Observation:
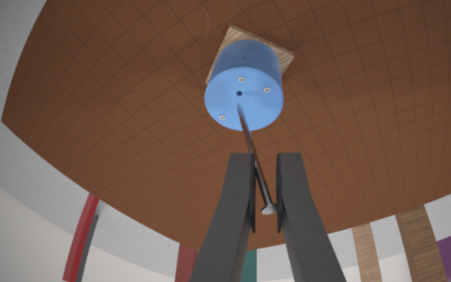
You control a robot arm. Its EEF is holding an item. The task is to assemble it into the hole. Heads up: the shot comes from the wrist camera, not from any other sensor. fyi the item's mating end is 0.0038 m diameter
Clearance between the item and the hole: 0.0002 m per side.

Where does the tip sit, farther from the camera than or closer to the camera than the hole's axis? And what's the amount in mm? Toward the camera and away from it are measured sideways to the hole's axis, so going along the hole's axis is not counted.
Closer, 0.1 mm
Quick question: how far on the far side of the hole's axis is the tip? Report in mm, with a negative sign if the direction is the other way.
-0.1
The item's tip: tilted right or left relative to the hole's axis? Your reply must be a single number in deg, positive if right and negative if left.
-15
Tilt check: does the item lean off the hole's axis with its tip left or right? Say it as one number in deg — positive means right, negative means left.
-15
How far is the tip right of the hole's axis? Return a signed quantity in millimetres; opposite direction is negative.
0.1
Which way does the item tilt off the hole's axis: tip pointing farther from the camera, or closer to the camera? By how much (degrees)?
0°
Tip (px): (238, 103)
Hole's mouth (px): (239, 93)
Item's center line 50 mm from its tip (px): (257, 168)
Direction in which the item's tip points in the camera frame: [-0.29, -0.76, 0.58]
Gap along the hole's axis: 10.8 mm
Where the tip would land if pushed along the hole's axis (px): (239, 93)
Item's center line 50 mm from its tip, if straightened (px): (229, 167)
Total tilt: 15°
